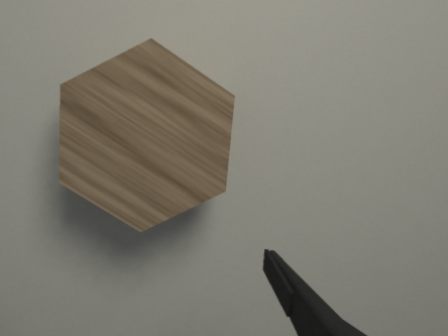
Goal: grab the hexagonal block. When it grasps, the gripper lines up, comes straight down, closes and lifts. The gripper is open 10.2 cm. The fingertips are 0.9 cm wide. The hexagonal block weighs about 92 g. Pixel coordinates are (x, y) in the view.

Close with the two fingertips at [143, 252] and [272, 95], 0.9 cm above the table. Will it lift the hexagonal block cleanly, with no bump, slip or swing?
No.
